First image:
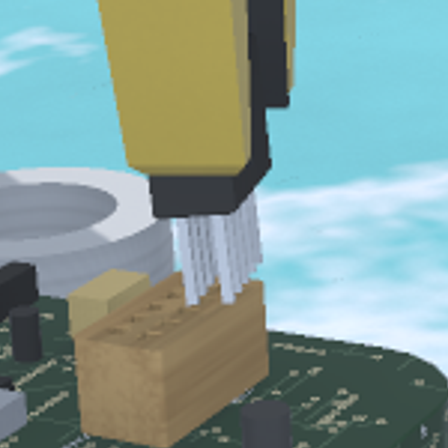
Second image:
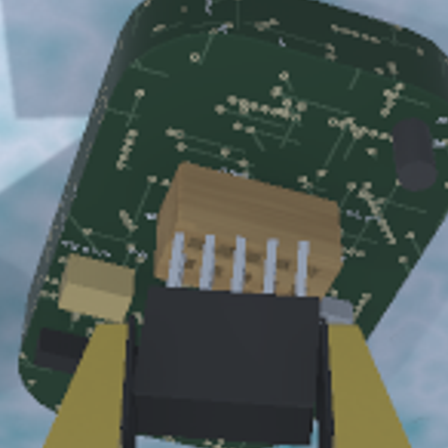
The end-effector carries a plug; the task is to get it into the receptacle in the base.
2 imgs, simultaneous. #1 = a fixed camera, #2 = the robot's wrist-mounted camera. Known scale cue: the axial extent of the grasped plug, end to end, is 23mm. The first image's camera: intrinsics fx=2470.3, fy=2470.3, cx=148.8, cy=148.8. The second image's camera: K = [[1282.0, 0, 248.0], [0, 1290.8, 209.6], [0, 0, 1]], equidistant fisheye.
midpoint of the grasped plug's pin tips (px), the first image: (226, 282)
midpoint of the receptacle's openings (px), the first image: (170, 308)
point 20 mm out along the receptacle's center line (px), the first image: (156, 113)
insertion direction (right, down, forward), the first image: [0.07, 0.95, 0.29]
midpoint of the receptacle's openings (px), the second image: (248, 269)
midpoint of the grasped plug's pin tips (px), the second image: (241, 250)
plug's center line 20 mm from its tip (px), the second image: (225, 397)
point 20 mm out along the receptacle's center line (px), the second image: (249, 403)
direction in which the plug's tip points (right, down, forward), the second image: [0.08, -0.74, 0.67]
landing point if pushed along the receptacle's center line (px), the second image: (241, 235)
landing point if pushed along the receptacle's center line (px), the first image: (227, 305)
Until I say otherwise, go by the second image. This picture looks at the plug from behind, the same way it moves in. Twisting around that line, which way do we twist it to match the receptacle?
Clockwise.
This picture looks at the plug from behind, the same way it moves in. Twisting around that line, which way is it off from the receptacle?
Counterclockwise.
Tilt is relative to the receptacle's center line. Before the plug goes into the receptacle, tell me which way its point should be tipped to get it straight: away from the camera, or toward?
Away
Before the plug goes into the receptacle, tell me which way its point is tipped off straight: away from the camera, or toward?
Toward
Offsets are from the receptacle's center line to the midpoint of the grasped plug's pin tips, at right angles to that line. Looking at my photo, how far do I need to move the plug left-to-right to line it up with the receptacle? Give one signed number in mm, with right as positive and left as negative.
+1 mm
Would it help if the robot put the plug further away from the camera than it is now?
Yes
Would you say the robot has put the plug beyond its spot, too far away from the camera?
No
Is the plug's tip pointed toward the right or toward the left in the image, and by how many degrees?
Toward the right, 5°
